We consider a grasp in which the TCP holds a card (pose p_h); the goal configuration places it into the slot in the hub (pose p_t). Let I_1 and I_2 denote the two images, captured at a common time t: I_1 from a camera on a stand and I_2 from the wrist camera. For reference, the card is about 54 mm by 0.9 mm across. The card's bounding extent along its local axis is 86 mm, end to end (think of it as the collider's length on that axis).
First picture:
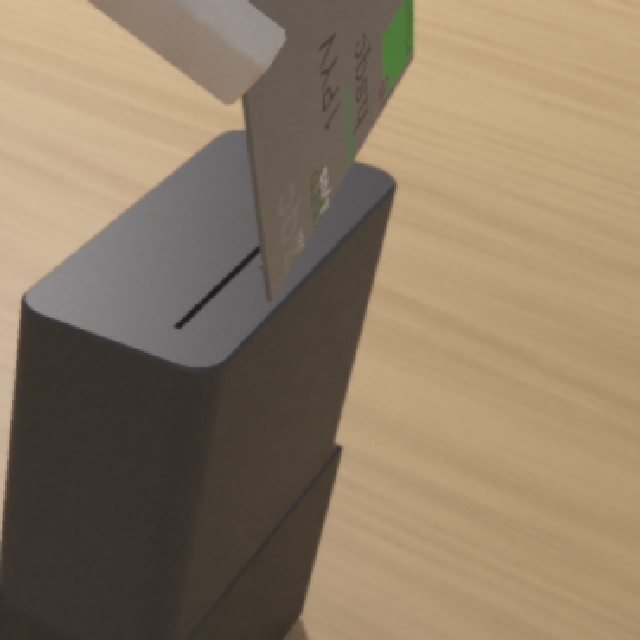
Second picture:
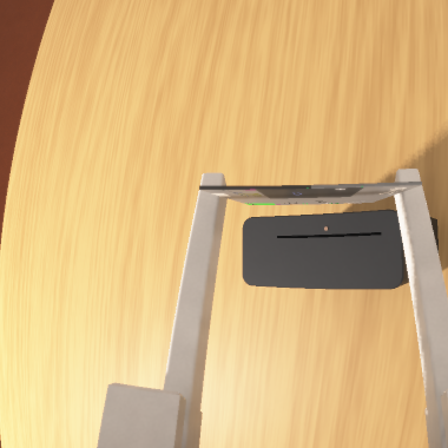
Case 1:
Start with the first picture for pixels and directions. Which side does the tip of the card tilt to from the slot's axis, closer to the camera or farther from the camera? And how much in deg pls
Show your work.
If it were straight, the card would be seen about 65° from end-on
It's seen about 43° from end-on
Its tail end leans 65 - 43 = 22° closer to the camera, so its tip points farther from the camera
Answer: Farther, 22°
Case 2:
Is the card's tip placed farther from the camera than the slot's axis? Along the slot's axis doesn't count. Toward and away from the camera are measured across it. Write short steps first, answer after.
The first picture: tip at (342, 175), slot at (247, 260)
The second picture: tip at (310, 203), slot at (326, 235)
Let g be the gap along the axis, d the offset away from the first picture's camera, and s the offset to the right in the first picture
s ≈ 12.5 mm
In the first picture it looks 15.4 mm out along the axis: 0.88 g + 0.48 d - 0.01 s = 15.4
In the second picture it looks 7.7 mm out along the axis: 0.39 g + 0.85 d + 0.36 s = 7.7
Solving: g = 20.8 mm, d = -5.8 mm
Answer: No
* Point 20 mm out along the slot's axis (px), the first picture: (267, 152)
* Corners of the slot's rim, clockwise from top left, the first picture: (175, 324), (303, 201), (310, 203), (182, 327)
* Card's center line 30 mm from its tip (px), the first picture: (334, 31)
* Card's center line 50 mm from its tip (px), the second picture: (310, 196)
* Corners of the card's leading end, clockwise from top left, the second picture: (252, 203), (369, 200), (369, 202), (252, 205)
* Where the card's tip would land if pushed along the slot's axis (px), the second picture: (329, 207)
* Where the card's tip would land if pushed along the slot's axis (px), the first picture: (317, 289)
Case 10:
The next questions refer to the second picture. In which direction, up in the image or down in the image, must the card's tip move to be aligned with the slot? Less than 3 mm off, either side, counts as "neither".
Down
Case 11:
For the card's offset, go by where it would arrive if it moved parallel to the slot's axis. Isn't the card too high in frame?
Yes
